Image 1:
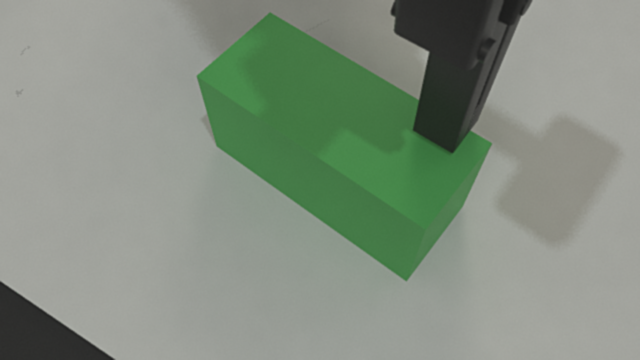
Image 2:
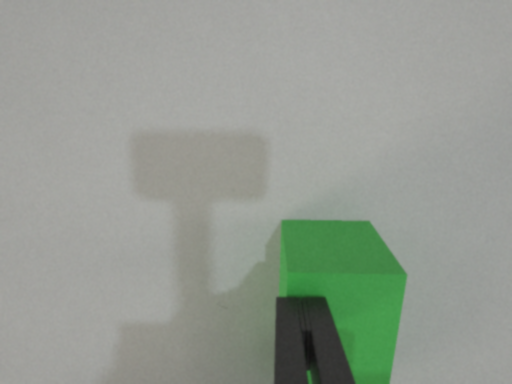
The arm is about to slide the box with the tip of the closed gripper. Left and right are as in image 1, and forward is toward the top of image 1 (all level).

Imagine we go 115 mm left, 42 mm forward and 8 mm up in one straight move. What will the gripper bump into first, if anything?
Nothing
